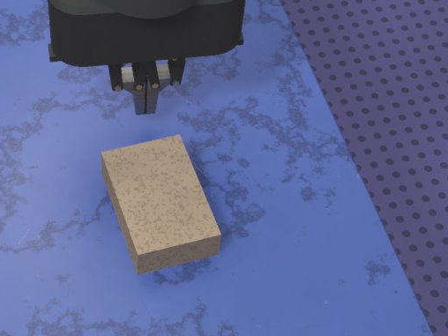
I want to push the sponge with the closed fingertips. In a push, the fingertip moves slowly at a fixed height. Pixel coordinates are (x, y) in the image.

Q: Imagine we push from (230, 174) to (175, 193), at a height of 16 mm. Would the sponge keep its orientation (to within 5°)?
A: Yes.

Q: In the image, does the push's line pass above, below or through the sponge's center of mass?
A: Through it

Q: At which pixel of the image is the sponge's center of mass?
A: (158, 202)

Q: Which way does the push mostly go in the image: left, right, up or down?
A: left
